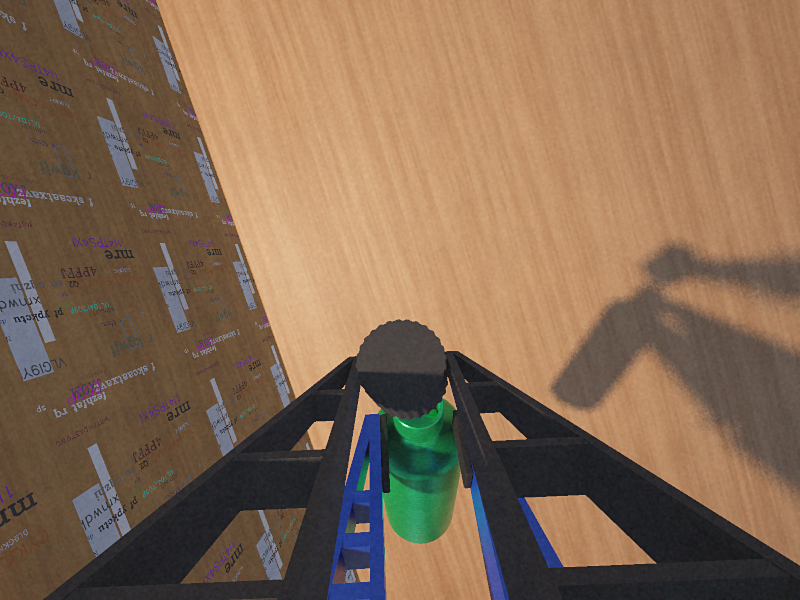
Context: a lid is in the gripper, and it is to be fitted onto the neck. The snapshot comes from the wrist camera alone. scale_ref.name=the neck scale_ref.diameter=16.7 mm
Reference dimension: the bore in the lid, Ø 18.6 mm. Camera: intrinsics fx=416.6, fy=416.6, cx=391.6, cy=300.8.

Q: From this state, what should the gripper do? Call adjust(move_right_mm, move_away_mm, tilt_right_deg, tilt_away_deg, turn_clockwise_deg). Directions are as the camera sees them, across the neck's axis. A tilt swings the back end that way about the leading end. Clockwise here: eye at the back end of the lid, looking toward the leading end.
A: adjust(2.9, 0.1, 5, 17, 0)
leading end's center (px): [407, 378]
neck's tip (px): [418, 404]
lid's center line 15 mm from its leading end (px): [401, 363]
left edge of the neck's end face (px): [392, 404]
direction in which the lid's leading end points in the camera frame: [0.14, 0.42, 0.89]
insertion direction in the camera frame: [0.05, 0.68, 0.73]
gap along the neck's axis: 16 mm
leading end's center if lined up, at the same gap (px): [417, 378]
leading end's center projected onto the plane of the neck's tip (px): [409, 404]
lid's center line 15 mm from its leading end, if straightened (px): [406, 348]
